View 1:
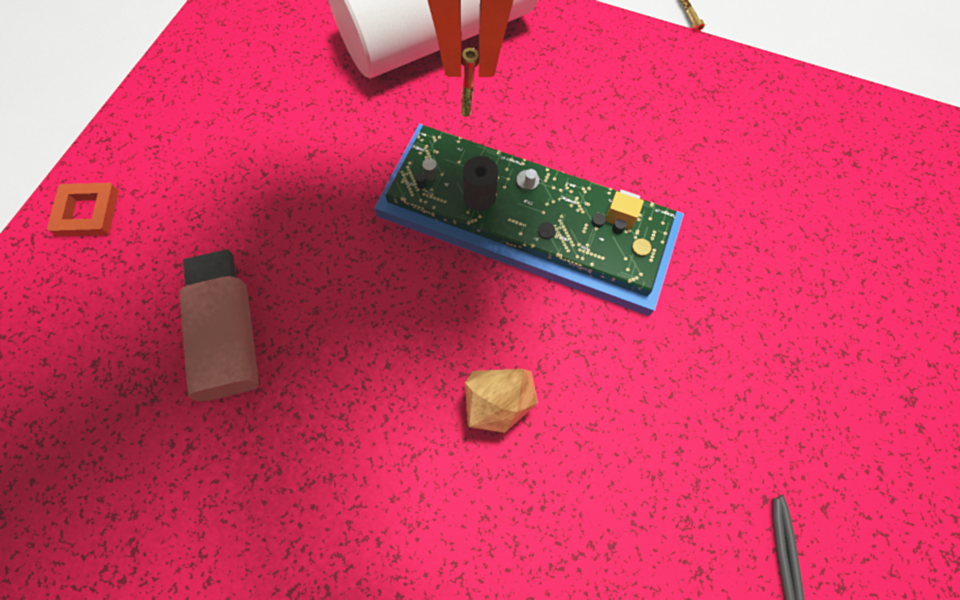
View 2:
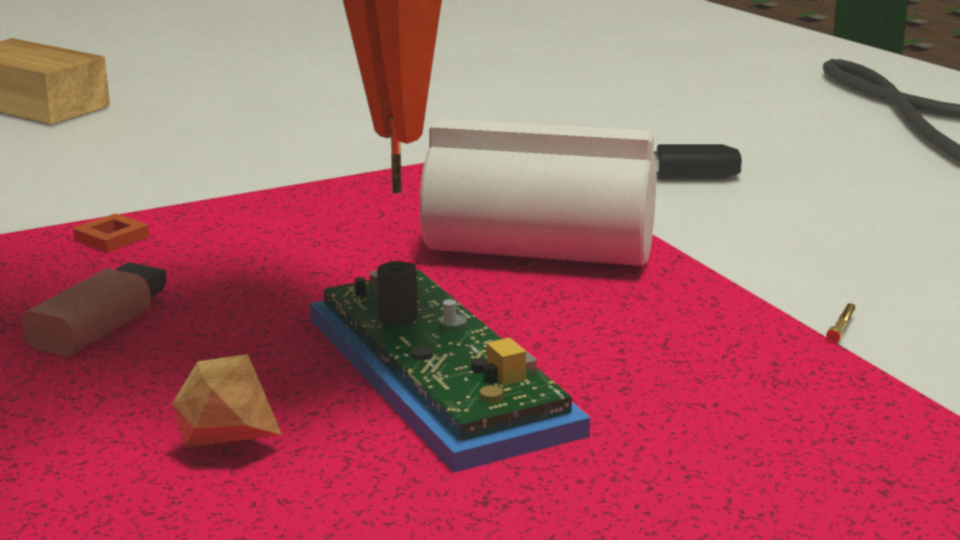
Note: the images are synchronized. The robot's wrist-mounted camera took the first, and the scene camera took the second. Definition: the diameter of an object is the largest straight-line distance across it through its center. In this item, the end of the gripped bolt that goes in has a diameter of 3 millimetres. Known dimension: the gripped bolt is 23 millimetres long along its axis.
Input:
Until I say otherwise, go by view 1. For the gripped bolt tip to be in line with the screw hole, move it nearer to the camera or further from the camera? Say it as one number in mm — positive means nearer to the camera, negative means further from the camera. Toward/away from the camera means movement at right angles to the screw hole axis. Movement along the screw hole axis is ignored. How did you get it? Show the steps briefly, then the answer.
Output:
View 1: lower end at (465, 113), screw hole at (480, 170)
View 2: lower end at (396, 192), screw hole at (396, 268)
Let g be the gap along the axis, d the offset away from view 1's camera, and s the offset to the right in view 1
s ≈ -4.8 mm
In view 1 it looks 16.1 mm out along the axis: 0.56 g + 0.83 d + 0.02 s = 16.1
In view 2 it looks 21.8 mm out along the axis: 0.92 g + 0.27 d - 0.28 s = 21.8
Solving: g = 20.6 mm, d = 5.6 mm
Answer: +5.6
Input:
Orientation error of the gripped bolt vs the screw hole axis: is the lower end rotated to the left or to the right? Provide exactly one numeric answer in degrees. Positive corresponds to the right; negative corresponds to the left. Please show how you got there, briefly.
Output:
Lower end at (465, 113)
20 mm back along its center line: (469, 63)
If it were straight, that would be at (465, 60)
The difference has a component of 4.3 px to the right
At about 3.92 px/mm, that's 4.3 / 3.92 = 1.1 mm
Its top leans asin(1.1 / 20) = 3° that way, so its lower end points to the left
Answer: -3
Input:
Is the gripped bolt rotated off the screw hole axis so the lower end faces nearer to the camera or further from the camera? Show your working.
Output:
Lower end at (465, 113)
20 mm back along its center line: (469, 63)
If it were straight, that would be at (465, 60)
The difference has a component of 2.3 px nearer to the camera
At about 3.04 px/mm, that's 2.3 / 3.04 = 0.8 mm
Its top leans asin(0.8 / 20) = 2° that way, so its lower end points further from the camera
Answer: Further
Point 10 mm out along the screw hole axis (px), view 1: (481, 151)
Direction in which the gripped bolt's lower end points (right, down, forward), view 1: [-0.07, 0.33, 0.94]
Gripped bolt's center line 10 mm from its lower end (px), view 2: (396, 159)
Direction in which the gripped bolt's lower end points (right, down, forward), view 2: [-0.01, 0.89, 0.45]
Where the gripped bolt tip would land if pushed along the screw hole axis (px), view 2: (399, 258)
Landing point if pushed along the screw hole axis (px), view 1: (466, 155)
